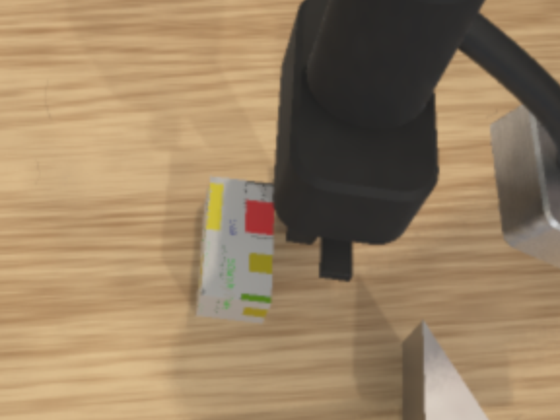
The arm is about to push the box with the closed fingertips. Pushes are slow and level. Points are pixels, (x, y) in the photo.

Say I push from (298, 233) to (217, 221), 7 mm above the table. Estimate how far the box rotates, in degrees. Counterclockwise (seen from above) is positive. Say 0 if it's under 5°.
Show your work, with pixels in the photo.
In the photo, it goes mostly left.
The center of mass is at (235, 248). Projected to the push's height, it's at (234, 254).
The push's line passes above the center of mass.
Pushing left, above the center of mass, turns it counterclockwise.
Answer: 43
